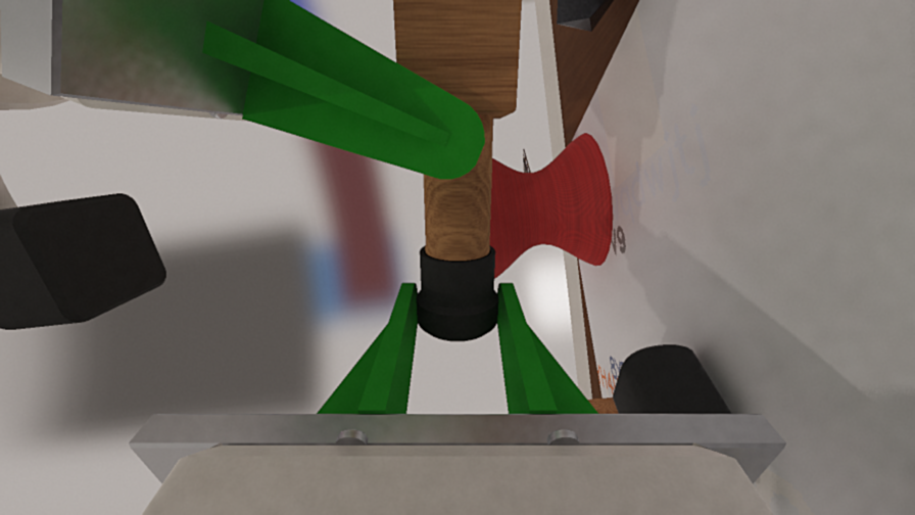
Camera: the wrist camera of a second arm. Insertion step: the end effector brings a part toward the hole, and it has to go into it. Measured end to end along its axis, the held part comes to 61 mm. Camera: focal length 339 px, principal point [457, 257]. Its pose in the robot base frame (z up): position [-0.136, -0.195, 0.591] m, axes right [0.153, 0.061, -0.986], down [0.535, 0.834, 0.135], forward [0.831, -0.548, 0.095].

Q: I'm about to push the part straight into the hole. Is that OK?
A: Yes. It's lined up and straight, so push it straight in.
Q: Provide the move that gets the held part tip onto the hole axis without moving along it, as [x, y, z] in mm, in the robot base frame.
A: [0.0, 0.0, 0.0]
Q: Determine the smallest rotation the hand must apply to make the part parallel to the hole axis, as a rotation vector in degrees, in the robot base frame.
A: [0, 0, 0]
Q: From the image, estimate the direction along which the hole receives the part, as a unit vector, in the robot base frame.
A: [0.78, 0.61, 0.16]
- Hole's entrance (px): [457, 250]
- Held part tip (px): [457, 249]
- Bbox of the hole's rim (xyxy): [423, 240, 491, 261]
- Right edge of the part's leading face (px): [489, 249]
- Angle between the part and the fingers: 67.7 deg
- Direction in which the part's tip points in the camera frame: [0.00, 0.94, 0.33]
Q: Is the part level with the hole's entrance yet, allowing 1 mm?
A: Yes
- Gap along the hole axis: 0 mm
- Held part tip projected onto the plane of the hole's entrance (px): [457, 250]
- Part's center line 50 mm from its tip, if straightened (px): [457, 56]
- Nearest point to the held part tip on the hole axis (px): [457, 249]
